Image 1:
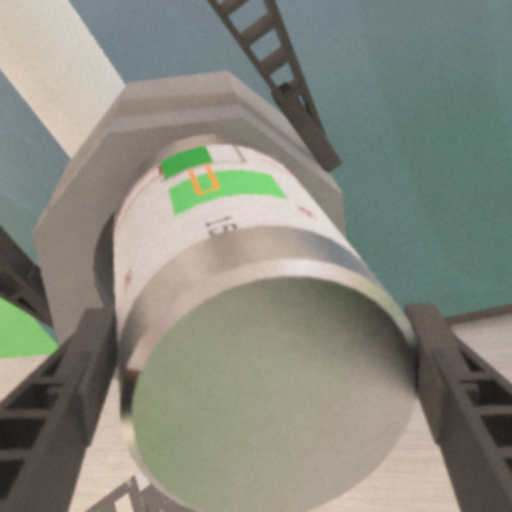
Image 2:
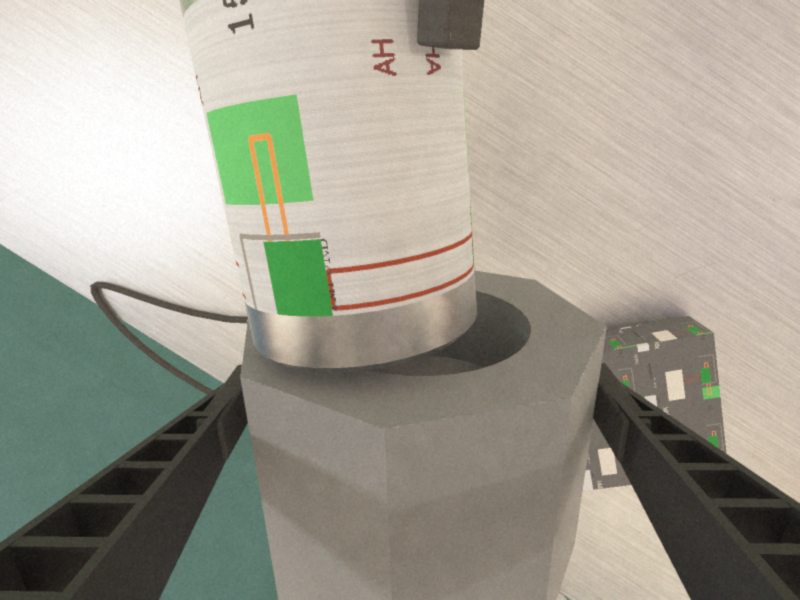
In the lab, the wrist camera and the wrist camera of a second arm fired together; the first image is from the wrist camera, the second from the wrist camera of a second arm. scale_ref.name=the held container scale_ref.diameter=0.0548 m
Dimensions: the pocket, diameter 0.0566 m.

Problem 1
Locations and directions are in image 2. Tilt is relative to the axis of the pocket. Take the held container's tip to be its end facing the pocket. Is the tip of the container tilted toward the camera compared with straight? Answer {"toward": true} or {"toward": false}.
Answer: {"toward": true}

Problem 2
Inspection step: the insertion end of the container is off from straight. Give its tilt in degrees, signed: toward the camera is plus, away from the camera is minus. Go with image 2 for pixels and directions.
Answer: 4°
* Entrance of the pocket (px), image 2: (422, 321)

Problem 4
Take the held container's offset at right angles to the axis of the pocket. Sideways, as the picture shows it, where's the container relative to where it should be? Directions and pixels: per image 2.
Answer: Too far left

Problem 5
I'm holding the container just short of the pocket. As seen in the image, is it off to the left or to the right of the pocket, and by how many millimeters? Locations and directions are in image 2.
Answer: To the left, 14.4 mm
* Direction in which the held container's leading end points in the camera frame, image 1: [-0.17, -0.36, 0.92]

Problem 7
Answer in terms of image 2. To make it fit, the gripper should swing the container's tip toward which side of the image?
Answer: Left

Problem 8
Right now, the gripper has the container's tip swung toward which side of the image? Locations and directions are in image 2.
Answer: Right
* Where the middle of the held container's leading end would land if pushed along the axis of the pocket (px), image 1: (209, 221)

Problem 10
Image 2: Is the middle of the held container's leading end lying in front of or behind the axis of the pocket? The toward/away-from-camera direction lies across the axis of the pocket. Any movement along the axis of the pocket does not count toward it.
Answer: In front

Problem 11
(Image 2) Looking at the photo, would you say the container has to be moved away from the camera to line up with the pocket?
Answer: Yes
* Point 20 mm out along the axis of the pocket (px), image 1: (189, 300)
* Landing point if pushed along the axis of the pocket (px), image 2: (367, 335)
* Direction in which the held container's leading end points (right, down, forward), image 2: [0.11, 0.95, 0.31]
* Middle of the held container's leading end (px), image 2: (366, 325)
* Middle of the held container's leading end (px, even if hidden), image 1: (210, 225)
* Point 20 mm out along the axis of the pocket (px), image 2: (421, 249)
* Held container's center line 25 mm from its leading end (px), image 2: (353, 226)
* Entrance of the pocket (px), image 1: (189, 269)

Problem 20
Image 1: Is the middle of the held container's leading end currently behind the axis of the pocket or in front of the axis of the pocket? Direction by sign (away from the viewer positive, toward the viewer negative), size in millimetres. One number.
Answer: -14.8

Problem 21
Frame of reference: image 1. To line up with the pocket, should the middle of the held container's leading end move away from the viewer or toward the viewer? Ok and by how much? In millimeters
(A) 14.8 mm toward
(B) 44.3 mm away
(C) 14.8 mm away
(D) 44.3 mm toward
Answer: C
